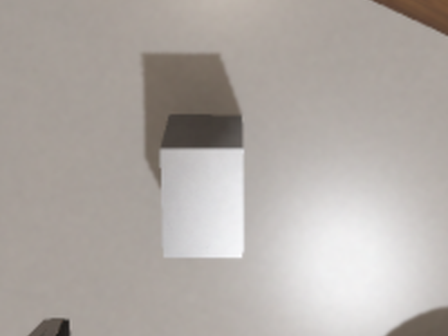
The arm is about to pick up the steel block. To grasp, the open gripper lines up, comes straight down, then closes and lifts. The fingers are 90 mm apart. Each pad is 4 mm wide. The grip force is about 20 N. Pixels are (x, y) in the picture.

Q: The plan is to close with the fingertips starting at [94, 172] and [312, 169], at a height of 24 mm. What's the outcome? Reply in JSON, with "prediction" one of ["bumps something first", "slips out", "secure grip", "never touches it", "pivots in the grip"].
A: {"prediction": "secure grip"}
